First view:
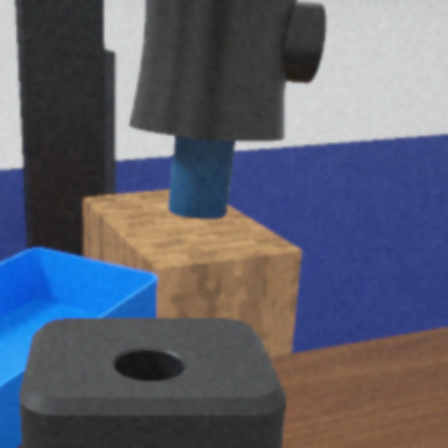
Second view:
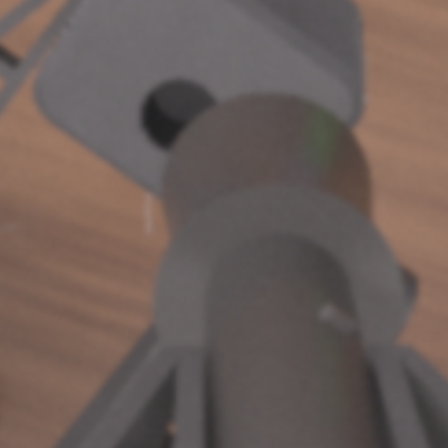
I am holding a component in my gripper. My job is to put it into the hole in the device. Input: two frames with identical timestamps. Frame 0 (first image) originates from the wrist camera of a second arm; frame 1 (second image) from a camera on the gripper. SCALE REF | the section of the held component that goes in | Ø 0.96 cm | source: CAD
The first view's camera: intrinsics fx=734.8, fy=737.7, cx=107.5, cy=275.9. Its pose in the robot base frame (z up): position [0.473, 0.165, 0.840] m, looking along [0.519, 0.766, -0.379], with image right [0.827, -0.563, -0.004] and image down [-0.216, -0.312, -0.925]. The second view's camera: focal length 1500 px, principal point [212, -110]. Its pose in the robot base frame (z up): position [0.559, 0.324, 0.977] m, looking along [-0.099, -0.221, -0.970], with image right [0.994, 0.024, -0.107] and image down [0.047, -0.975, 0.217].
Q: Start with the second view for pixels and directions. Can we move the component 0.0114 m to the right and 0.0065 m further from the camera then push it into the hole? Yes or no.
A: No. That move goes the wrong way. Tilt the component's back end 5° to the left, pivoting on its leading end. Move the component 0.0114 m to the left and 0.0065 m further from the camera. Then push it straight in.
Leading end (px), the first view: [197, 213]
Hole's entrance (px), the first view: [149, 363]
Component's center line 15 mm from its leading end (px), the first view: [207, 118]
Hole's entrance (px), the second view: [180, 118]
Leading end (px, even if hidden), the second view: [262, 151]
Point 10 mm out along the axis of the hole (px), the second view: [172, 144]
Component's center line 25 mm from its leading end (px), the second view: [271, 235]
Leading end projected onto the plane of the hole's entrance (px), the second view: [270, 94]
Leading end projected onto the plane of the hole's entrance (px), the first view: [191, 335]
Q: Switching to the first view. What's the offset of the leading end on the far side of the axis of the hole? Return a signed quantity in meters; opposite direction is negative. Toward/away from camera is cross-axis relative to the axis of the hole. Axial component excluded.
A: 0.0112
